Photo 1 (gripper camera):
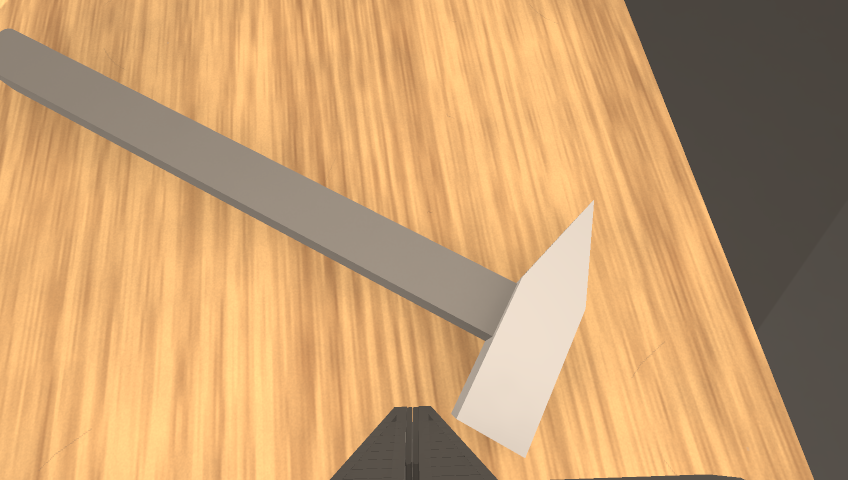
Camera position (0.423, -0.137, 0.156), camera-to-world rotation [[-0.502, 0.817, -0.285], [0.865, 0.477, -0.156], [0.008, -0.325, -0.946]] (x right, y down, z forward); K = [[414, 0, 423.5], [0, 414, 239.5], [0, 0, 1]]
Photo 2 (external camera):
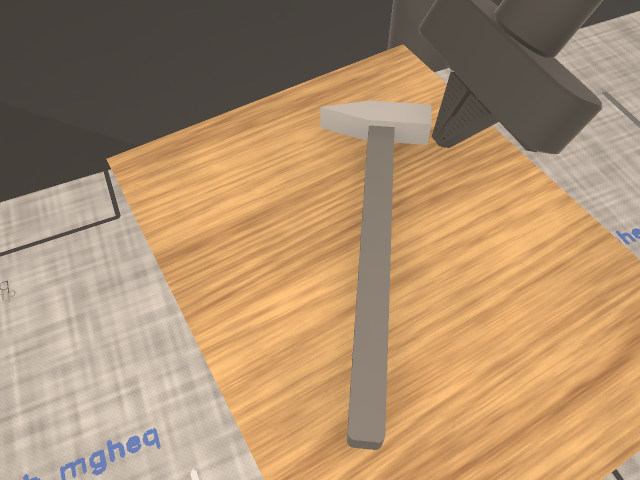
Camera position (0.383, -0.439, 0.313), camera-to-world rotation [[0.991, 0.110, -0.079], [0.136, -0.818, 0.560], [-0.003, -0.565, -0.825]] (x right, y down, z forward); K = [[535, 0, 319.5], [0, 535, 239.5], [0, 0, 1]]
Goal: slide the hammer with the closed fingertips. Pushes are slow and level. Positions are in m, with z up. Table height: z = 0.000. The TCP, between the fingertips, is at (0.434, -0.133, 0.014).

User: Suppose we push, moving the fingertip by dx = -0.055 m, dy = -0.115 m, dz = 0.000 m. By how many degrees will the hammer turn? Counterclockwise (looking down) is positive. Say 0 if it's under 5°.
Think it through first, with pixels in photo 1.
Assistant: The push goes from (413, 423) to (235, 135).
In photo 1, it goes mostly up.
The center of mass is at (475, 306).
The push's line passes left of the center of mass.
Pushing up, left of the center of mass, turns it clockwise.
Answer: -13

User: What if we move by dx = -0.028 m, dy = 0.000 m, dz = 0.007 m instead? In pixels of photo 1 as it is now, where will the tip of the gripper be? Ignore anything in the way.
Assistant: (456, 343)
